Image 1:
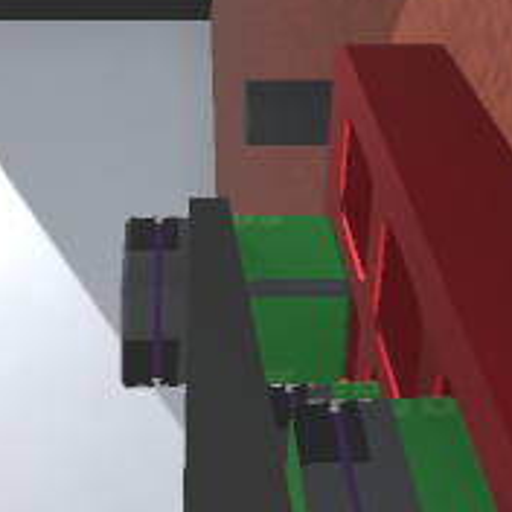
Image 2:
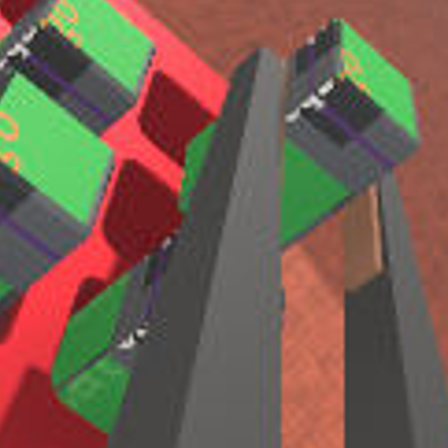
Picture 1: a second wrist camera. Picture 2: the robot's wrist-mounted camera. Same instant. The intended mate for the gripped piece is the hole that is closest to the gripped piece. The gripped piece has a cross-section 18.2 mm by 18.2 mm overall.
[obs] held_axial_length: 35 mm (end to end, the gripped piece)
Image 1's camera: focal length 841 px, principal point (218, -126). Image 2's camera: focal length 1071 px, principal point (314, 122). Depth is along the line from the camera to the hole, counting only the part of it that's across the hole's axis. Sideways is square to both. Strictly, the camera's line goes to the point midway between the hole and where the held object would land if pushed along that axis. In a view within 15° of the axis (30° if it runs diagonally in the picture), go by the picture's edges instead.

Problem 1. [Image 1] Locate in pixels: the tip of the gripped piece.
(338, 294)
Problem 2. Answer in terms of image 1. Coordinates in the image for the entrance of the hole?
(395, 318)
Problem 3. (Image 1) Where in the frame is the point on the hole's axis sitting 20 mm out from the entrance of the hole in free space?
(273, 320)
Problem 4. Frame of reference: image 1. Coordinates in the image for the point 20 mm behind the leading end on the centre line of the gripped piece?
(216, 297)
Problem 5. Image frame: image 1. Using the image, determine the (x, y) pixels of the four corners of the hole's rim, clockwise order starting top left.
(384, 210), (422, 315), (408, 438), (373, 320)
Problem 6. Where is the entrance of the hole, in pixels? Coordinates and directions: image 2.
(168, 236)
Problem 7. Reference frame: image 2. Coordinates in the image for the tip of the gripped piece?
(221, 207)
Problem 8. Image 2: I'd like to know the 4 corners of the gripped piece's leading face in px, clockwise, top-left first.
(188, 149), (259, 205), (254, 268), (178, 210)
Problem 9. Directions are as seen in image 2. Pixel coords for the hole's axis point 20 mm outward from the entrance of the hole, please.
(253, 167)
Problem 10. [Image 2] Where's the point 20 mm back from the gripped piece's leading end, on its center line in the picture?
(308, 137)
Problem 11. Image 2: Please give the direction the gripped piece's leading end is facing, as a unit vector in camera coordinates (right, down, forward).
[-0.72, 0.58, 0.38]
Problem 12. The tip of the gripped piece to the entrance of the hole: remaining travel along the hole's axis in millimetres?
9.2 mm
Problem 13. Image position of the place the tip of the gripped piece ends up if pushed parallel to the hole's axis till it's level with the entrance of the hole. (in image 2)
(183, 238)
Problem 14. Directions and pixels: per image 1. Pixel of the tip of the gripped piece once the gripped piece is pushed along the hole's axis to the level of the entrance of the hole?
(393, 293)
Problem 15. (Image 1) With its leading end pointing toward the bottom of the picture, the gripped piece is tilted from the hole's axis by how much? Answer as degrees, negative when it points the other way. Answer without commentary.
0
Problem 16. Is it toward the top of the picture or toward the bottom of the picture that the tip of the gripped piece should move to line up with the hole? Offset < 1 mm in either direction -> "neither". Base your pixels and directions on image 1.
Down
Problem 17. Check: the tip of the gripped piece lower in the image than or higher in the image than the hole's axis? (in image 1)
Higher
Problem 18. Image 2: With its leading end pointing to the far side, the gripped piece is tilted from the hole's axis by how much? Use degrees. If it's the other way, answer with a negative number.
0
